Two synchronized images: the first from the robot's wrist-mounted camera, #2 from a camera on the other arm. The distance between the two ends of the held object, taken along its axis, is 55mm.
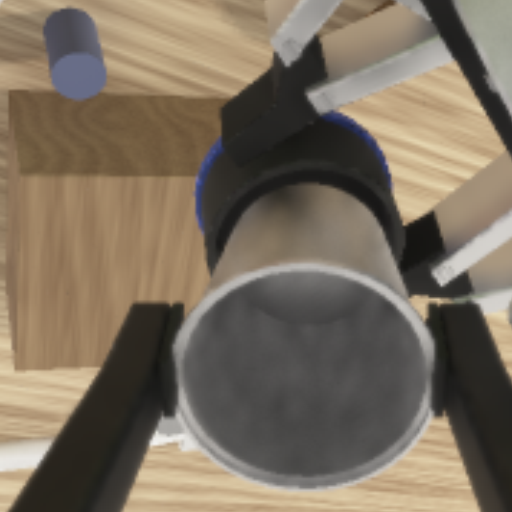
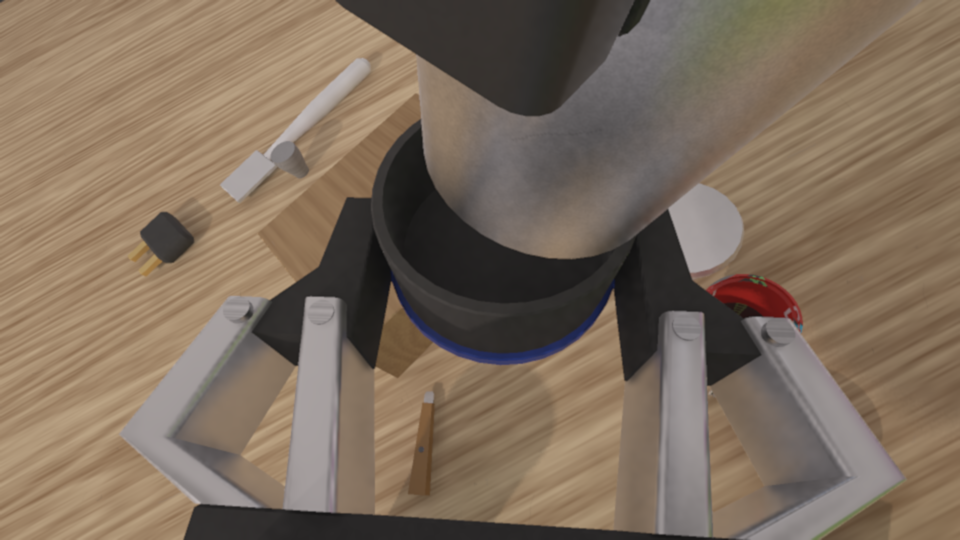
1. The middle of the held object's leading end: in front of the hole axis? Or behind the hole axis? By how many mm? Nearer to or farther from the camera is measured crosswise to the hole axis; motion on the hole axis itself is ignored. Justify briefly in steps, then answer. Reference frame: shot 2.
Shot 2: leading end at [544, 154], hole at [504, 189]
Shot 1: leading end at [308, 258], hole at [306, 250]
Let g be the gap along the axis, d the offset away from shot 2's camera, and s the offset to the right in shot 2
s ≈ 6.3 mm
In shot 2 it looks 5.7 mm out along the axis: 0.59 g + 0.8 d - 0.05 s = 5.7
In shot 1 it looks 0.0 mm across the axis (right is positive): -0.95 d - 0.31 s = 0.0
Solving: g = 13.0 mm, d = -2.1 mm
Final answer: in front, 2.1 mm
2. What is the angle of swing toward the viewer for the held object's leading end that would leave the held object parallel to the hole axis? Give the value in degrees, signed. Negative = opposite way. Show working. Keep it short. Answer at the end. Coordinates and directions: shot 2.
Leading end at [544, 154]
10 mm back along its center line: [564, 105]
If it were straight, that would be at [551, 106]
The difference has a component of 3.1 px away from the viewer
At about 5.21 px/mm, that's 3.1 / 5.21 = 0.6 mm
Its back end leans asin(0.6 / 10) = 3° that way, so its leading end points toward the viewer
Final answer: -3
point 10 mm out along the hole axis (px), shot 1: [311, 273]
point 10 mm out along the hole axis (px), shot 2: [505, 153]
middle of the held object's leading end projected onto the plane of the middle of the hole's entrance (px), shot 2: [536, 200]
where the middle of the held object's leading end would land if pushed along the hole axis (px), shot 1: [301, 229]
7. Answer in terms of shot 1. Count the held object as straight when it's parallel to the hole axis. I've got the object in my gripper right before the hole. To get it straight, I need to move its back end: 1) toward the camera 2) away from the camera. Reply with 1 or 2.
2
